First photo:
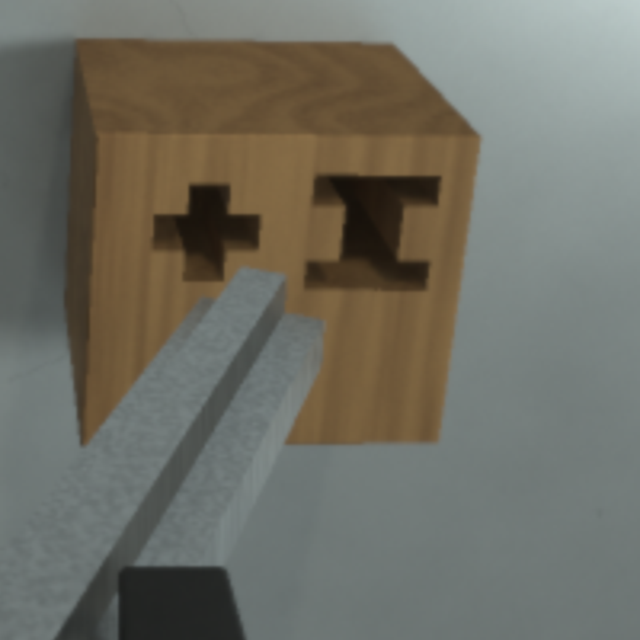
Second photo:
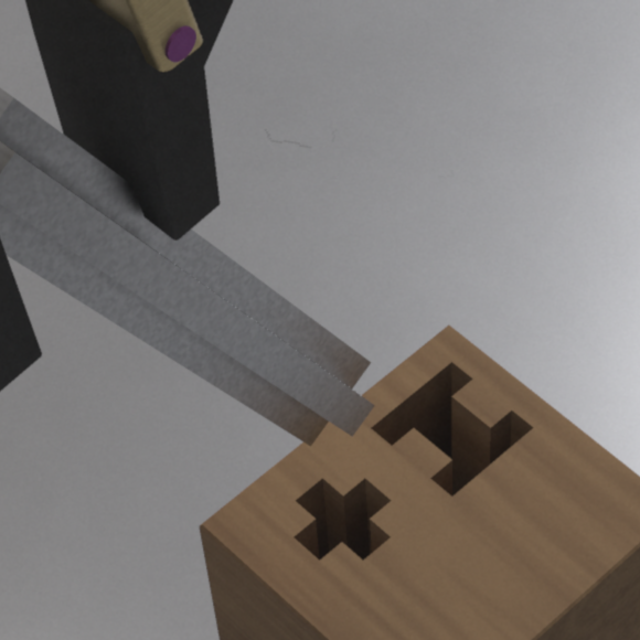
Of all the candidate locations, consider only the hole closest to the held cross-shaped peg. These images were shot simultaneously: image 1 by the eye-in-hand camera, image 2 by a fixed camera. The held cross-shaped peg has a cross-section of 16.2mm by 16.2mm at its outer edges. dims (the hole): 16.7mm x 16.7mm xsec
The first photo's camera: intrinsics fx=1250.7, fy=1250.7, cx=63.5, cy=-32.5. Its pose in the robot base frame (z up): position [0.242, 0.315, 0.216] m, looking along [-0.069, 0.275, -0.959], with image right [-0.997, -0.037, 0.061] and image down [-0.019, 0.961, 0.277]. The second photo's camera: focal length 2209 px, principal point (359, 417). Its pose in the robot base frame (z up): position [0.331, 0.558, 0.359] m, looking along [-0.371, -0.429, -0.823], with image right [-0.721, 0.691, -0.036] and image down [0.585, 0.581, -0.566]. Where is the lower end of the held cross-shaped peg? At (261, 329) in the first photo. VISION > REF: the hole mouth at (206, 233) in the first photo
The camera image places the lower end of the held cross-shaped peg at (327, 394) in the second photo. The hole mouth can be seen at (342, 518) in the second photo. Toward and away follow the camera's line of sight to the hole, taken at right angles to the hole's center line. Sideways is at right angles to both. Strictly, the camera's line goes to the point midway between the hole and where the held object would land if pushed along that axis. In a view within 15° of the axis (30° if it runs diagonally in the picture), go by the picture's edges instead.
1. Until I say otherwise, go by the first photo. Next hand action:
Tilt the held cross-shaped peg's tail end 22.6° right and 16.4° farther from the camera, pivoting on its tip. Roll it 2.1° clockwise, as seen from its tail end. Move the held cross-shaped peg 2.5 mm left and 2.2 mm farther from the camera. Then slide it straight in.
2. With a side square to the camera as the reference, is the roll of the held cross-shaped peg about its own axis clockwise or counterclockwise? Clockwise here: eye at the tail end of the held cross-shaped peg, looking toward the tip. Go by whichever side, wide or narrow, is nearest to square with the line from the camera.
counterclockwise
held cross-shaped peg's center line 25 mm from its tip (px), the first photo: (204, 420)
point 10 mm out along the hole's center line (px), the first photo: (218, 265)
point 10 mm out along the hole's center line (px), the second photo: (340, 486)
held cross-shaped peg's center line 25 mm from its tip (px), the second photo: (253, 344)
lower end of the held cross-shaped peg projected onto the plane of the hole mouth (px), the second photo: (336, 502)
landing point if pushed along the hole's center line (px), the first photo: (217, 215)
